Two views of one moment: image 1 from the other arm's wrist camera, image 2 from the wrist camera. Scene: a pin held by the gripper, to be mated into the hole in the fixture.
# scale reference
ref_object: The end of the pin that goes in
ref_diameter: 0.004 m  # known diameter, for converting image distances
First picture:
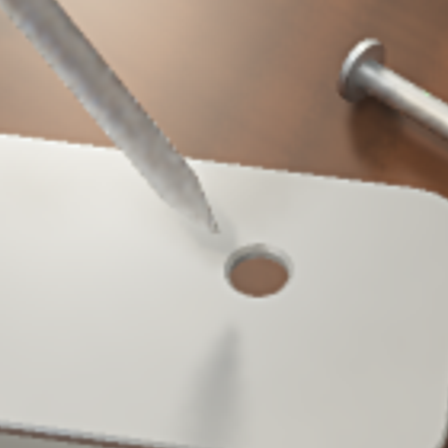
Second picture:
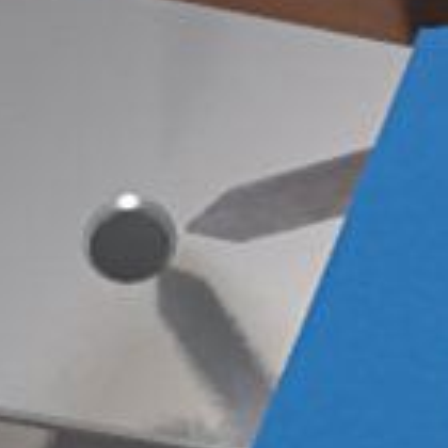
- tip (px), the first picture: [216, 233]
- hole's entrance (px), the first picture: [259, 270]
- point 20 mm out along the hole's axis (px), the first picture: [252, 122]
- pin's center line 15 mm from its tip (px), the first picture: [120, 115]
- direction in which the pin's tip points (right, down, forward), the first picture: [0.49, 0.65, 0.58]
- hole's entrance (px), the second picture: [130, 239]
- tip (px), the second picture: [188, 228]
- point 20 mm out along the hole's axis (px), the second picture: [152, 105]
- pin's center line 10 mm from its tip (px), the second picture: [274, 204]
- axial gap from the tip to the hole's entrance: 4.3 mm
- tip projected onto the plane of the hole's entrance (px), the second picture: [182, 255]
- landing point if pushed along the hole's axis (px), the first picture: [219, 261]
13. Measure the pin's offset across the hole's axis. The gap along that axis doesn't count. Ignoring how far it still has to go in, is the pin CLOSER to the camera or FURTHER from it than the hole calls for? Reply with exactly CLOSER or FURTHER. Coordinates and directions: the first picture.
FURTHER
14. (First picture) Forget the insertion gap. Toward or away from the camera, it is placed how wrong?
Too far away from the camera
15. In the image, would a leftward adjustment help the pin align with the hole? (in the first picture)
No
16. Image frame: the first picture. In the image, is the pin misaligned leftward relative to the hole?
Yes
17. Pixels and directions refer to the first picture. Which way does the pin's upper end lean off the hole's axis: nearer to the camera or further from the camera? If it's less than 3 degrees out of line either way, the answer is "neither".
further
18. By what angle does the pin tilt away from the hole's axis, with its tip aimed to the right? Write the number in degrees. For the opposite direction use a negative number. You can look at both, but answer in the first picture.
31
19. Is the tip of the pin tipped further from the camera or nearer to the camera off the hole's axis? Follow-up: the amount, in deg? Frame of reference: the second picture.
10 degrees further
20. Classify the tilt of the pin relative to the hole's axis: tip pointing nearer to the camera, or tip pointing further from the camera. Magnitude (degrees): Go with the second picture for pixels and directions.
10 degrees further
